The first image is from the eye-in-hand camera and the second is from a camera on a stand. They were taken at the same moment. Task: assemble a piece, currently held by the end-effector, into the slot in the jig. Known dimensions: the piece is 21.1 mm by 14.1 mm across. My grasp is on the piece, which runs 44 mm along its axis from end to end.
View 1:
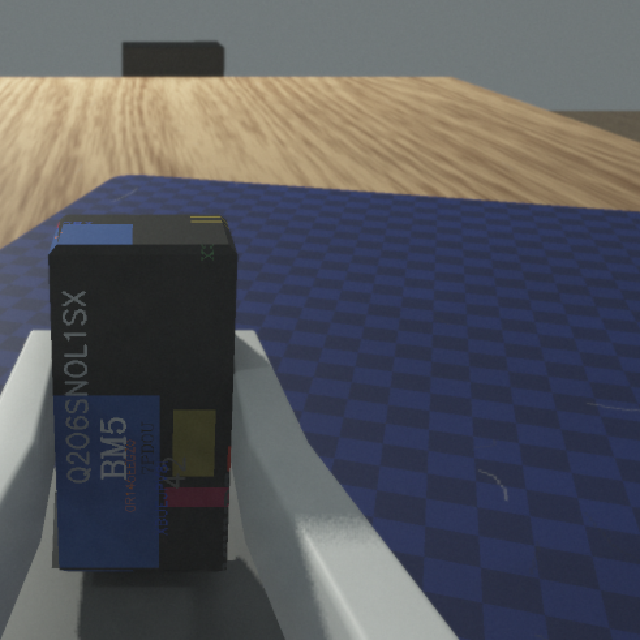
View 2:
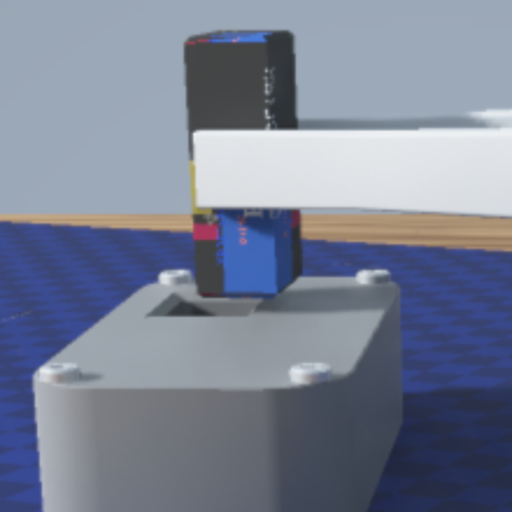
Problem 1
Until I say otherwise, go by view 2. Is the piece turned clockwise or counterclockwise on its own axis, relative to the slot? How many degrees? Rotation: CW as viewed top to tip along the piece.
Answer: Clockwise, 4°
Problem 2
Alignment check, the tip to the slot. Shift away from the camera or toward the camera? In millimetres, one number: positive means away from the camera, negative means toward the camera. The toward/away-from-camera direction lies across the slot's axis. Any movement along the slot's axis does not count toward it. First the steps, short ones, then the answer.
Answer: View 2: tip at (251, 288), slot at (209, 303)
View 1: tip at (142, 541), slot at (140, 524)
Let g be the gap along the axis, d the offset away from view 2's camera, and s the offset to the right in view 2
s ≈ 7.5 mm
In view 2 it looks 2.3 mm out along the axis: 0.98 g + 0.17 d = 2.3
In view 1 it looks 0.3 mm across the axis (right is positive): 0.97 d + 0.25 s = 0.3
Solving: g = 2.6 mm, d = -1.6 mm
=> 1.6
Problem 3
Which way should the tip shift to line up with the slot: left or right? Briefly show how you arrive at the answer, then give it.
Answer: Tip at (251, 288), slot at (209, 303)
Gap along the axis ≈ 2.7 mm
Pushed straight in, it lands at (252, 304)
Its miss has a component of 42.8 px right
Scale that way ≈ 5.69 px/mm
Offset = 42.8 / 5.69 = 7.5 mm
=> Left
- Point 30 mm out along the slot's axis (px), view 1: (140, 329)
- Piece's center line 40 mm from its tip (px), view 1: (142, 257)
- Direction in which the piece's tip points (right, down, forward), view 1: [0.00, 0.95, 0.31]
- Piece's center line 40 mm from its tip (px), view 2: (240, 54)
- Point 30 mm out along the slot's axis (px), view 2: (200, 131)
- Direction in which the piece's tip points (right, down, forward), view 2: [0.02, 0.95, 0.30]
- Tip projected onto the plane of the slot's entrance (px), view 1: (142, 558)
